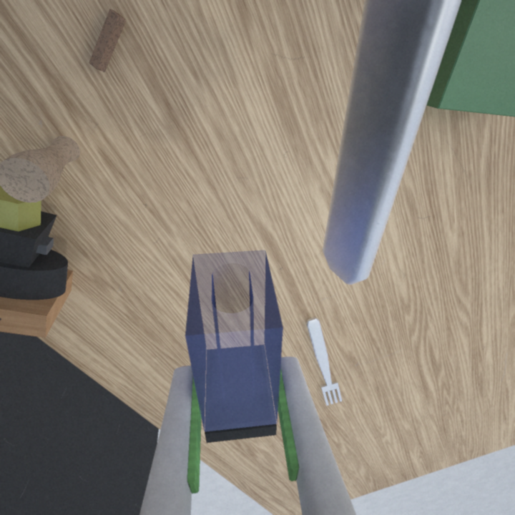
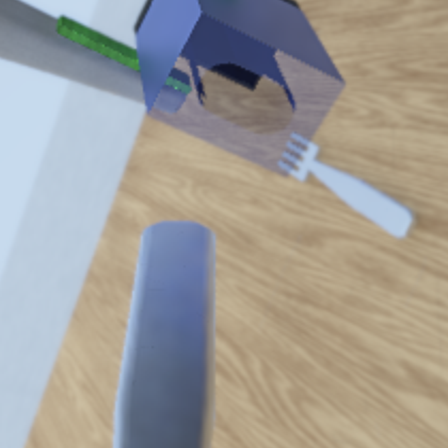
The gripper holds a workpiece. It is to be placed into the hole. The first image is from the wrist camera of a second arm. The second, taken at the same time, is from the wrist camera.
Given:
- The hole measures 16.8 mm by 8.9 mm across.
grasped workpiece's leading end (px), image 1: x=341, y=273
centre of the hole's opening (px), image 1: x=231, y=285
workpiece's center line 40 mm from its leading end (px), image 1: x=388, y=82
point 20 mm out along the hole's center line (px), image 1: x=226, y=203
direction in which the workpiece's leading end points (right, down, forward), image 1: [0.02, 0.71, 0.71]
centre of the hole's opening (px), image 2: x=246, y=100
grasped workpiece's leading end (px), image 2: x=179, y=228
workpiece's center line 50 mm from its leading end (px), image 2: x=166, y=393
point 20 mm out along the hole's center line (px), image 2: x=267, y=156
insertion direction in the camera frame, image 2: [-0.10, -0.59, 0.80]
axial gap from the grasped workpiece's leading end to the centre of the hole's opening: 0.7 mm
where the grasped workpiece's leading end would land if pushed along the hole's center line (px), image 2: x=178, y=226
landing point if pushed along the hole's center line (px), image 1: x=341, y=275
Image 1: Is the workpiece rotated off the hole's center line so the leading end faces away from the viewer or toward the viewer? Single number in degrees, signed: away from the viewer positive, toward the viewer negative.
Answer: 9
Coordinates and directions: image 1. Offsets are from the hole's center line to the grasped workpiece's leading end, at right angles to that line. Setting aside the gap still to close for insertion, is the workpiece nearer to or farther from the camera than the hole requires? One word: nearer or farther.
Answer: farther
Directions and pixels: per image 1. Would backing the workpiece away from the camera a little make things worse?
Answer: Yes
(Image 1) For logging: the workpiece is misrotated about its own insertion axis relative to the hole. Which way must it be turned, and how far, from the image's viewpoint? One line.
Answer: clockwise 26 degrees
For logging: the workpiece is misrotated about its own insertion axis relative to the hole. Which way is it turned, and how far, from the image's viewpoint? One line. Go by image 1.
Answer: counterclockwise 26 degrees
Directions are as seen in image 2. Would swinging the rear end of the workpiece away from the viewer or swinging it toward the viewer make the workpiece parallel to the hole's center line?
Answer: away
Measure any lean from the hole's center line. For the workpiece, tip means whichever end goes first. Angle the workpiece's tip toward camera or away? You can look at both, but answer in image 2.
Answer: toward
